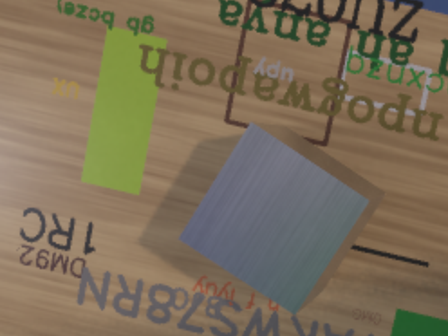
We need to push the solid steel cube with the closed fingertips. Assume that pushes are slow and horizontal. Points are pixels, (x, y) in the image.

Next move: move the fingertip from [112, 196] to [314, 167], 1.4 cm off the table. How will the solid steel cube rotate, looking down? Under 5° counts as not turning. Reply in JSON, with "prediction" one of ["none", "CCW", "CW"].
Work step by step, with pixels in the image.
In the image, it goes mostly right.
The center of mass is at [290, 214]. Projected to the push's height, it's at [295, 212].
The push's line passes above the center of mass.
Pushing right, above the center of mass, turns it clockwise.
Answer: {"prediction": "CW"}
